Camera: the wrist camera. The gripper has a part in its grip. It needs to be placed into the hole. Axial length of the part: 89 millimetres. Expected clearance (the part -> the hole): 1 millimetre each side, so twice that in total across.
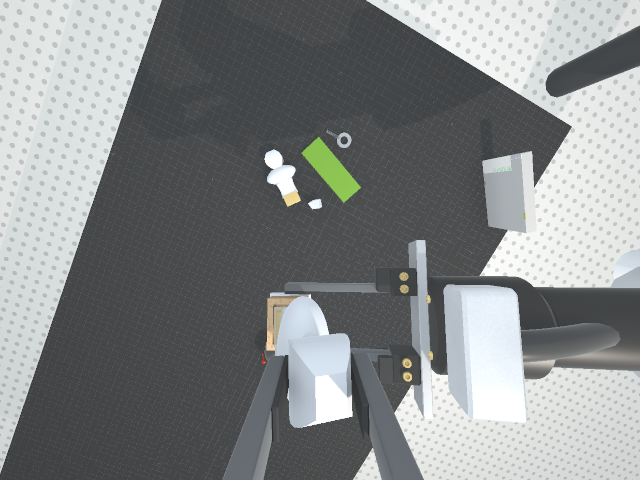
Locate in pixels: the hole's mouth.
[287, 324]
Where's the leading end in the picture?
[287, 324]
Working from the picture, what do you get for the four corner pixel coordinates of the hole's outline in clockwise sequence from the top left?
[273, 304], [302, 304], [301, 344], [272, 344]
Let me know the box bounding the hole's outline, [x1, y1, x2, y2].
[272, 304, 302, 344]
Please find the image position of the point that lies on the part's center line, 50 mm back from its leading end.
[304, 351]
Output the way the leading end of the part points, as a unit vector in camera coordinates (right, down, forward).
[-0.28, 0.08, 0.96]
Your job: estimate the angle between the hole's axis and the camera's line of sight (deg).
14°
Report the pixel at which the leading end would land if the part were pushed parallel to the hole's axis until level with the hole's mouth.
[287, 323]
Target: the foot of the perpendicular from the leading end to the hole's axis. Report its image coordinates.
[286, 325]
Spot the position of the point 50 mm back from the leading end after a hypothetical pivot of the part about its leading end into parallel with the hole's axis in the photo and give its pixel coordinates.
[273, 350]
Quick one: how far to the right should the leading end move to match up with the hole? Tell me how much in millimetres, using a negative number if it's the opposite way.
-0.1
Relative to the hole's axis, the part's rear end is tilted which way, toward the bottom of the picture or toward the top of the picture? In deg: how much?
down, 1°
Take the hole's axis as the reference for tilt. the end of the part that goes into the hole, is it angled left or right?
left
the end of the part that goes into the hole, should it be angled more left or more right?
right
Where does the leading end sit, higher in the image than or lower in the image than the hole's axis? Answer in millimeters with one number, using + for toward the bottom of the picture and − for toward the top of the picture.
-0.4
